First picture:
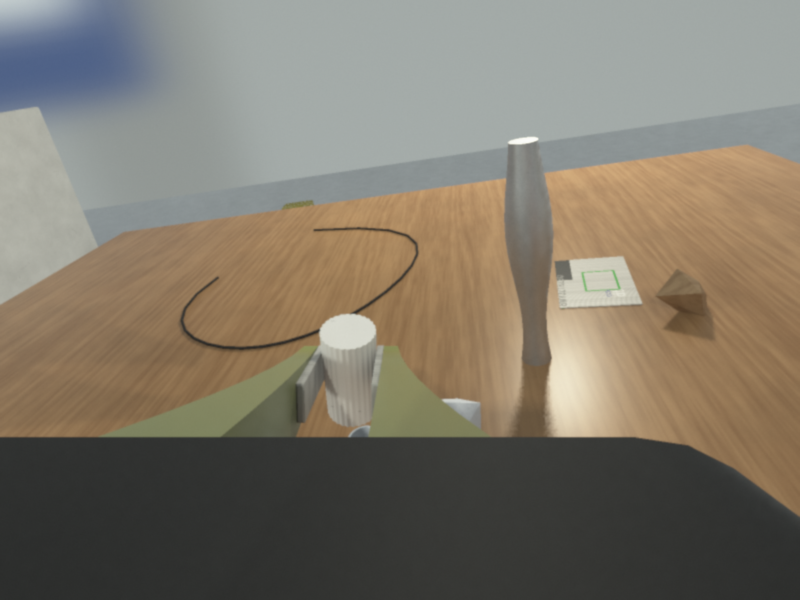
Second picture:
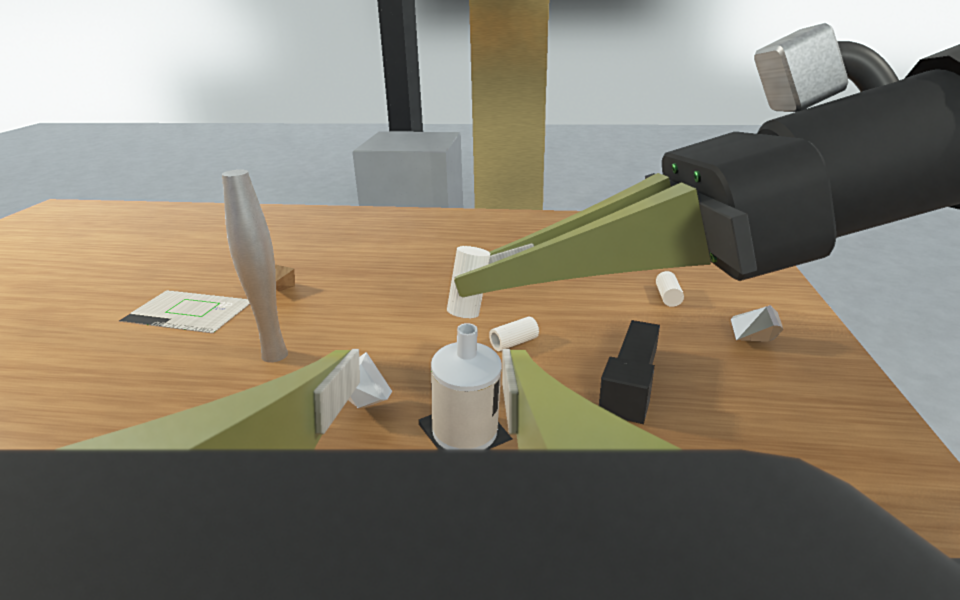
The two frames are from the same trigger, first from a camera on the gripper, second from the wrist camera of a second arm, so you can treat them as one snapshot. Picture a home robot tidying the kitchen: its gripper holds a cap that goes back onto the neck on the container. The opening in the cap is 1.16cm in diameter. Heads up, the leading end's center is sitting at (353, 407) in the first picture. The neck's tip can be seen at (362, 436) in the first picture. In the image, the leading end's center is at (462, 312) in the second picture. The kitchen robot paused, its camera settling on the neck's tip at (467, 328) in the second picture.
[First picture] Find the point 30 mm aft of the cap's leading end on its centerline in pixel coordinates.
(348, 335)

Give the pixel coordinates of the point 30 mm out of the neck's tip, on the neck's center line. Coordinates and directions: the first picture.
(334, 363)

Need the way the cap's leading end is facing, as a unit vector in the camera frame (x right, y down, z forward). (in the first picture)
[0.00, 0.81, 0.59]

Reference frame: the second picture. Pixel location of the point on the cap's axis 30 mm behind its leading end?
(473, 254)

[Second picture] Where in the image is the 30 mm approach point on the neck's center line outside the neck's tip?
(468, 278)

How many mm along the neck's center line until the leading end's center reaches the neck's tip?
10.4 mm

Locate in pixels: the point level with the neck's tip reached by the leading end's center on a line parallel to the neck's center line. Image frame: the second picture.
(462, 328)

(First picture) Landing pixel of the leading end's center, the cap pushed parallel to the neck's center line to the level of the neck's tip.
(362, 431)

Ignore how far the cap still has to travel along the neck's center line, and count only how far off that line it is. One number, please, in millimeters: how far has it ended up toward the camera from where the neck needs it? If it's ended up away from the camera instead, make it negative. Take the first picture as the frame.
-2.4 mm

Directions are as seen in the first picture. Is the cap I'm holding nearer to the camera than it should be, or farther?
It's farther than it should be.

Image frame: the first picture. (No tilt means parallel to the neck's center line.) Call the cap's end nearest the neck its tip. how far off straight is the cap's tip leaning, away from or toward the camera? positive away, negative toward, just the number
+12°
